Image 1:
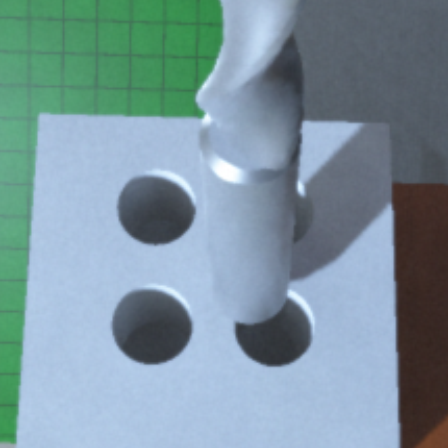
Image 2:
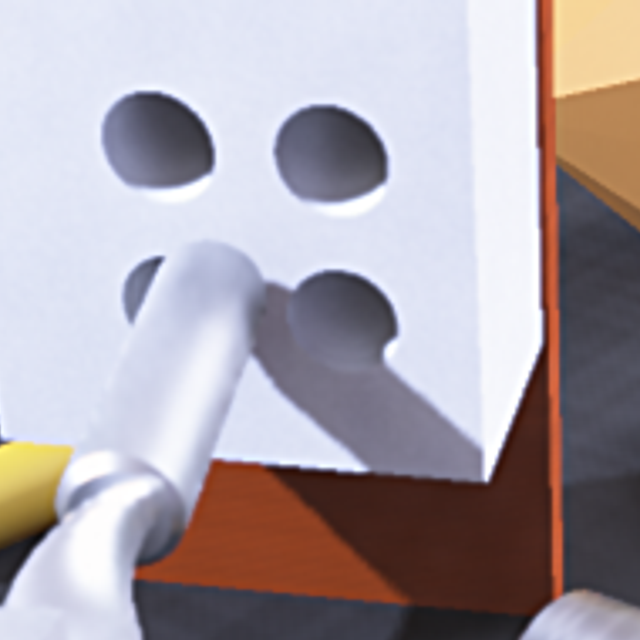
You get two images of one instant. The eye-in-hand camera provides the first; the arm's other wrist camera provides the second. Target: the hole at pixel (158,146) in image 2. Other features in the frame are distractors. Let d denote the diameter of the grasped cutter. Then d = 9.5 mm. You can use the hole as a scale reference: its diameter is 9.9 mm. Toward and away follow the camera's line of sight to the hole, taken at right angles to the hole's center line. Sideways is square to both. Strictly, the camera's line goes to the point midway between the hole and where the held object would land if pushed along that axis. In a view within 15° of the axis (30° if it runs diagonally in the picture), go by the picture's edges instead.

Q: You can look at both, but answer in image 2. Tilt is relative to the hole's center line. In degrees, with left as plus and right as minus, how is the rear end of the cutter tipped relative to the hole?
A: -4°
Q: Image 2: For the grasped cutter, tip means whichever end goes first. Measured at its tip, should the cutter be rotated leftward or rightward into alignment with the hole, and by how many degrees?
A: Rightward, 4°
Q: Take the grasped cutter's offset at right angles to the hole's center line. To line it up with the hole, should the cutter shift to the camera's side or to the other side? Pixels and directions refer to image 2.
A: the camera's side
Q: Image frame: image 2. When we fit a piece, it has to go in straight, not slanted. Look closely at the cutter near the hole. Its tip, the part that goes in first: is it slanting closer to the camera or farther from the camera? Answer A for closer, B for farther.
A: B
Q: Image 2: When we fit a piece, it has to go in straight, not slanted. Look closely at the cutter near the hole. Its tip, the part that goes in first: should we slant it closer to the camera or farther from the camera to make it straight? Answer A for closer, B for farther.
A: A
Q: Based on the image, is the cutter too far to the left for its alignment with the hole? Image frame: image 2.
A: No
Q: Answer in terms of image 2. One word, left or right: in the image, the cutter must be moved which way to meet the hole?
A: left
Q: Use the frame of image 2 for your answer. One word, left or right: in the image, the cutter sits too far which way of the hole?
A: right
